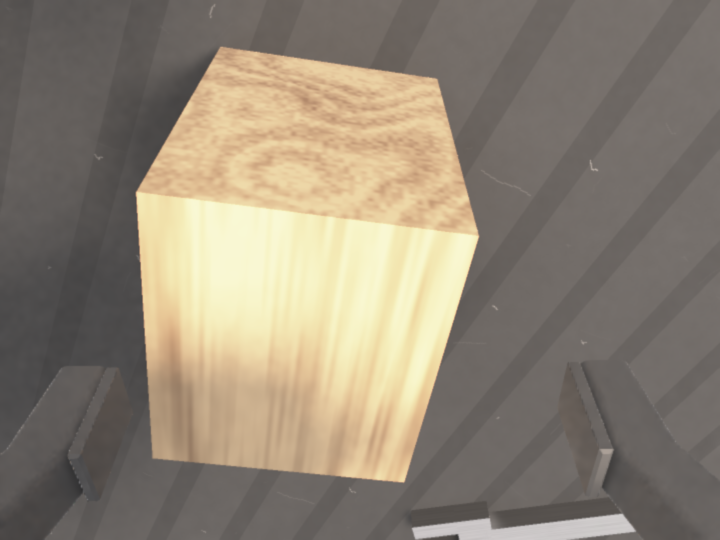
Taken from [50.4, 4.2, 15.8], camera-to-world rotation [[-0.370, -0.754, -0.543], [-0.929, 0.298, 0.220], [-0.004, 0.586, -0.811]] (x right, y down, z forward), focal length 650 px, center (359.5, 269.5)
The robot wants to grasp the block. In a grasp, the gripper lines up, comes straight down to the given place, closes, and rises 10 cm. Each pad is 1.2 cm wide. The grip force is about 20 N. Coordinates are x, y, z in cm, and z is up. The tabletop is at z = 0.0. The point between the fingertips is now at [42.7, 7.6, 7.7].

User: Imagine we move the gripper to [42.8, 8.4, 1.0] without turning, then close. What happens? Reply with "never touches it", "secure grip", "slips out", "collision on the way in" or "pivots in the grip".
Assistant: secure grip

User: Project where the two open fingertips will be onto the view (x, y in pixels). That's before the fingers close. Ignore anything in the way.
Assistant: [170, 207] and [464, 203]

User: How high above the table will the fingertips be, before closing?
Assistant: 1.0 cm

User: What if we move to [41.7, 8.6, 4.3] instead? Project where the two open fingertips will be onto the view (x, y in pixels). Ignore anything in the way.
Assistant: [153, 320] and [488, 316]

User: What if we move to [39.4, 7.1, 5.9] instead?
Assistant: [251, 421] and [592, 417]

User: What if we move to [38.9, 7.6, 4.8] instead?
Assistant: [247, 403] and [563, 399]

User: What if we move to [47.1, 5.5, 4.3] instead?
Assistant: [143, 54] and [582, 46]
